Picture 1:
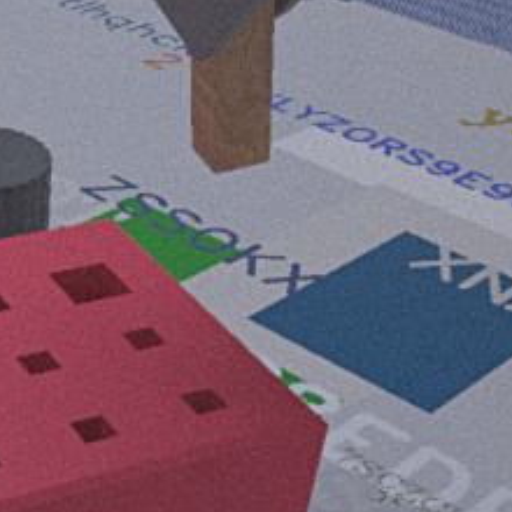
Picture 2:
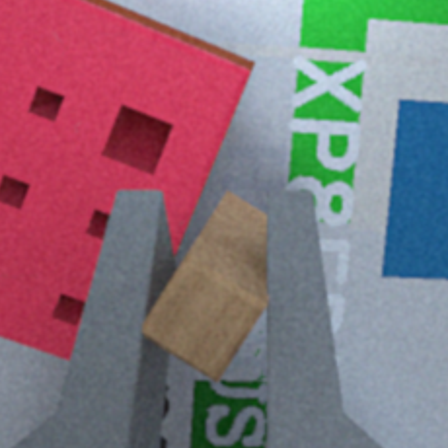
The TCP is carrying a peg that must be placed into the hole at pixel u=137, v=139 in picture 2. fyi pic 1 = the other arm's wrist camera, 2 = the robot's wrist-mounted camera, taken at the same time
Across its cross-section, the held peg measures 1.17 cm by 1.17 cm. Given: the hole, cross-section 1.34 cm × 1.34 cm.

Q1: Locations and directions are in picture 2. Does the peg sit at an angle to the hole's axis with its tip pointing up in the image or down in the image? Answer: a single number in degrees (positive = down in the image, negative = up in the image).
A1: 5
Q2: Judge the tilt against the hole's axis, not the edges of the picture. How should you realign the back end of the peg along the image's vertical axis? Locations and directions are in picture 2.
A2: Tilt it down
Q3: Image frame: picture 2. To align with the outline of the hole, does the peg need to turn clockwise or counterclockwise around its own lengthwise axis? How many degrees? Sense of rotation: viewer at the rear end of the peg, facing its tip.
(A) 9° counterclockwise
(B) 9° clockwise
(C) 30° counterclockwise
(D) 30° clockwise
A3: A
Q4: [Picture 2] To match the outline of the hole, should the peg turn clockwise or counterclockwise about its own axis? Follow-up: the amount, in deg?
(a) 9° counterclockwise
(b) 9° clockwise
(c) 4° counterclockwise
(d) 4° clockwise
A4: a
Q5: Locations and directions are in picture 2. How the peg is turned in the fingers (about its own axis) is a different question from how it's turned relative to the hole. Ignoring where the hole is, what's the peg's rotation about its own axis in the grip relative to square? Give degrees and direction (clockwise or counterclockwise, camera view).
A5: 32° clockwise
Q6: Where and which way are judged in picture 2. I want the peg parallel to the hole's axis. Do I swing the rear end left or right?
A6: Right
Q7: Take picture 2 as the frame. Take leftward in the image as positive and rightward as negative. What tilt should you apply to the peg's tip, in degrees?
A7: 7°
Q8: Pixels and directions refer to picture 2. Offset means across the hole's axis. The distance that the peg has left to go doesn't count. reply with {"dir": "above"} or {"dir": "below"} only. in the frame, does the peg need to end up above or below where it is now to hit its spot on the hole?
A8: {"dir": "above"}
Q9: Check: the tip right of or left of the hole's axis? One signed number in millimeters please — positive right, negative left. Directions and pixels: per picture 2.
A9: 22.6
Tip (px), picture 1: (230, 157)
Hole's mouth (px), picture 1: (90, 283)
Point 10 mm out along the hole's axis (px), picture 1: (93, 238)
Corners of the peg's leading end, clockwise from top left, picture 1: (197, 152), (244, 141), (264, 162), (216, 174)
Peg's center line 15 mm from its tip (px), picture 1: (230, 82)
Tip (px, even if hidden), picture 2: (236, 228)
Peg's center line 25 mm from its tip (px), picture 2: (225, 257)
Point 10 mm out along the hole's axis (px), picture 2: (132, 146)
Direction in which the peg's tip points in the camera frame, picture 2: [0.03, -0.04, 1.00]
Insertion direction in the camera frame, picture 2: [-0.09, -0.13, 0.99]
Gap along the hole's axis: 24.9 mm
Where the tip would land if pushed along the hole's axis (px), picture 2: (232, 199)
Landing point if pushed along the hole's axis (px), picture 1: (212, 271)
